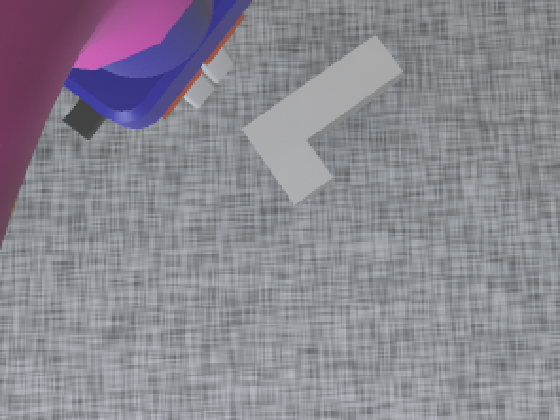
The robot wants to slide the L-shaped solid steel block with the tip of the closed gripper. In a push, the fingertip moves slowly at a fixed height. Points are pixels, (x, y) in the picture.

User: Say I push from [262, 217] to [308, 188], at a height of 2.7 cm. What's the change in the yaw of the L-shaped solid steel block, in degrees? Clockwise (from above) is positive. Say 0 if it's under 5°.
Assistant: -20
